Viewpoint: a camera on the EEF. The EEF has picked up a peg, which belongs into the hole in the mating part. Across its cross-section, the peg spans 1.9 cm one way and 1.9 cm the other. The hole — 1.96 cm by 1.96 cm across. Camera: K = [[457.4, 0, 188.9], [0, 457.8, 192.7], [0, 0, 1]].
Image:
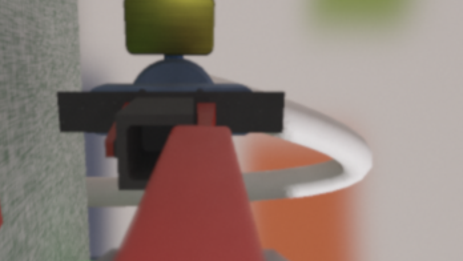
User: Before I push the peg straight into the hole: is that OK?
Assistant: Not yet. Shift the peg 15.8 mm left and 1.5 mm down in the image. Then slide it straight in.
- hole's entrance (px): x=154, y=153
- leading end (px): x=200, y=155
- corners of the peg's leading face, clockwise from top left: x=171, y=125, x=231, y=126, x=229, y=183, x=172, y=183
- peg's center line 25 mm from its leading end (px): x=199, y=175
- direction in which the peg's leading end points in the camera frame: [0.04, -0.30, 0.95]
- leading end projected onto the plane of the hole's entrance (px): x=200, y=149
